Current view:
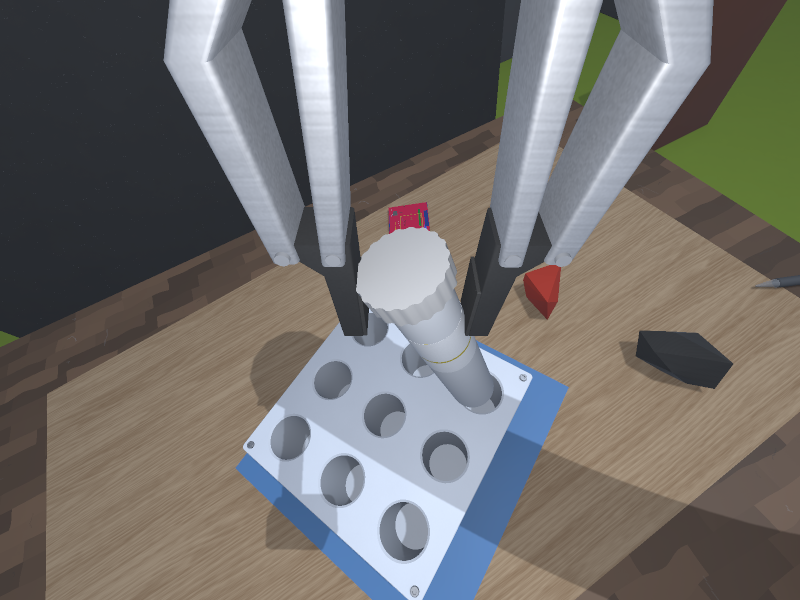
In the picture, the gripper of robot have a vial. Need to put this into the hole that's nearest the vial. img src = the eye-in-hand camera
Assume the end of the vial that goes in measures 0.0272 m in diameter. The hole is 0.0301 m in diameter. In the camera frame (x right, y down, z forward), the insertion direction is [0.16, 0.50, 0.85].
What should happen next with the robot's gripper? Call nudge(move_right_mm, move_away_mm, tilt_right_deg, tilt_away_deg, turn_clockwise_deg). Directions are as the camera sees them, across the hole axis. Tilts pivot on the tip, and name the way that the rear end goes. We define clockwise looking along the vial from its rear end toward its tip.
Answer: nudge(5.4, 5.5, 11, 1, 0)

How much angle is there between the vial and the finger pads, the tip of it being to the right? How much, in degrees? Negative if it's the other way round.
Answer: 20
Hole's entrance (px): (480, 390)
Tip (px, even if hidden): (472, 386)
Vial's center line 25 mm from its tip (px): (464, 373)
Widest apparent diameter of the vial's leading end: 38 px
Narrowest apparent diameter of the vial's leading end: 37 px
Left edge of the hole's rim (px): (458, 387)
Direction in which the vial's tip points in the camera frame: [0.35, 0.50, 0.80]

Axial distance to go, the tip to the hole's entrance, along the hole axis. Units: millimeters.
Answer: Hard to tell from this far: roughly 12 to 39 mm. A closer look would help.
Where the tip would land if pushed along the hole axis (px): (471, 397)
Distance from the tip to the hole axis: 7.8 mm
